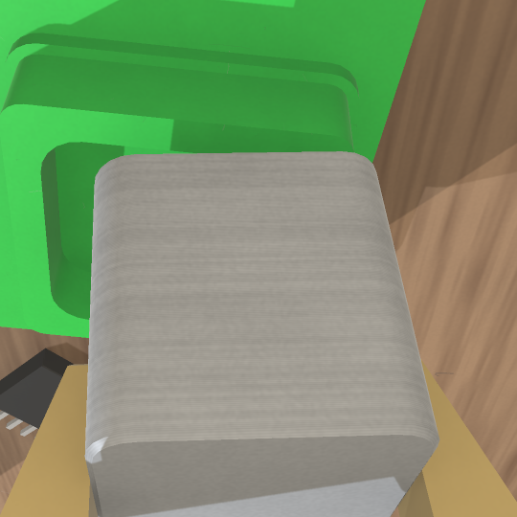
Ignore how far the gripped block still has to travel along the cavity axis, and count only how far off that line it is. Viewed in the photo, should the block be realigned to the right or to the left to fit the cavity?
Left
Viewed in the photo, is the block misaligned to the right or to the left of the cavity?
Right
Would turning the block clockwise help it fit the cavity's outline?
Yes.
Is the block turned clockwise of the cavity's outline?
No.
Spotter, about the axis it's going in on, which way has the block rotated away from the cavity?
Counterclockwise
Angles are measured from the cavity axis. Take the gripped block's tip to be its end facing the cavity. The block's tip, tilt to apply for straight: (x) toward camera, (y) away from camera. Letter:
y
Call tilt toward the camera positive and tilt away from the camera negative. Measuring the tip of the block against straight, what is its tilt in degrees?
+6°
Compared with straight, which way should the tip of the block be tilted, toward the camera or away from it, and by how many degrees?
Away from the camera, 6°
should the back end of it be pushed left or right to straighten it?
left
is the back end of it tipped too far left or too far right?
right
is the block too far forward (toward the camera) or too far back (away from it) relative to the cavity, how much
too far forward, 10 mm
